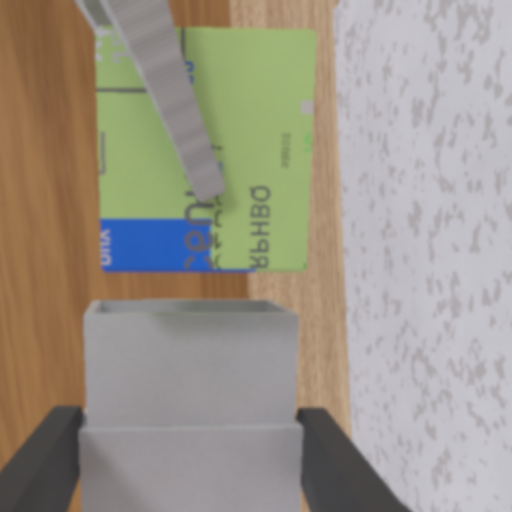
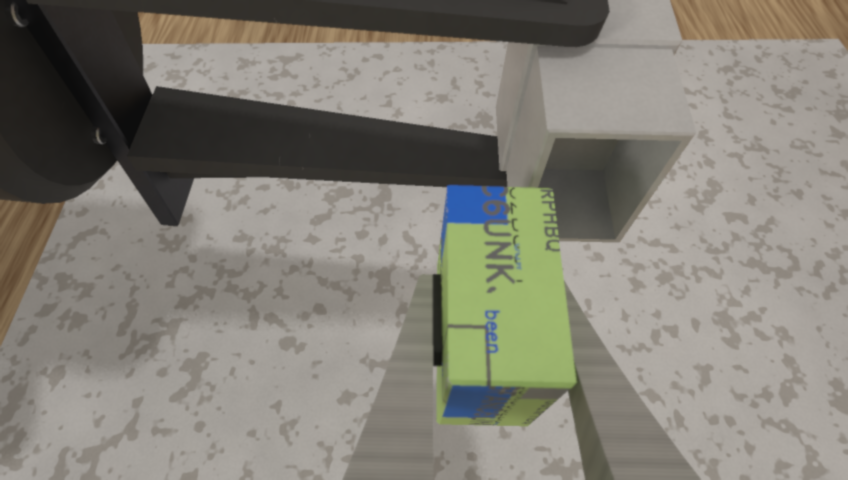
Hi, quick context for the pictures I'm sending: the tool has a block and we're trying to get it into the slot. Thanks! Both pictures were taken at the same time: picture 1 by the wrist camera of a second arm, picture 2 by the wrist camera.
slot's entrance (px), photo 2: (589,195)
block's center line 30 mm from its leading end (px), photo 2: (494,382)
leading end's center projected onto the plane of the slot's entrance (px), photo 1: (200,319)
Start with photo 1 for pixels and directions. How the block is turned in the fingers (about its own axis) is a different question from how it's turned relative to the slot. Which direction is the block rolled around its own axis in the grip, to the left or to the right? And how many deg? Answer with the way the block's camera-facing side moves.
left, 1.3°
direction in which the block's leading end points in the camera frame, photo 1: [0.00, 0.97, 0.25]
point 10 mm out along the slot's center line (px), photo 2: (596,238)
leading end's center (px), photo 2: (487,230)
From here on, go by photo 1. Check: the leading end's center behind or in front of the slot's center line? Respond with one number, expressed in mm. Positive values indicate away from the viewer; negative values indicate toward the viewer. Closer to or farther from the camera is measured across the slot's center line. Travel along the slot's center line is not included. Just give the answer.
-21.1
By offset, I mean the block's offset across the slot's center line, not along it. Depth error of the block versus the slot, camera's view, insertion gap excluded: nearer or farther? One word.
nearer
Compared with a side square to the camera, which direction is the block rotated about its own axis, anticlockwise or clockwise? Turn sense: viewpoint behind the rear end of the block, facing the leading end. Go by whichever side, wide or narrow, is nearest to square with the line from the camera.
anticlockwise
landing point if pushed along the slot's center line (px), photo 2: (485,195)
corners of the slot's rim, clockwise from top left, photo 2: (555,137), (681,140), (615,239), (520,237)
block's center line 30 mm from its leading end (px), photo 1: (202,74)
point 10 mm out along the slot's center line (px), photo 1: (187,254)
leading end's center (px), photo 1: (200,269)
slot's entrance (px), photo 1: (187,305)
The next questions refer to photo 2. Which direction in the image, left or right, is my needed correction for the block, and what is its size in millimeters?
Right, 20.7 mm
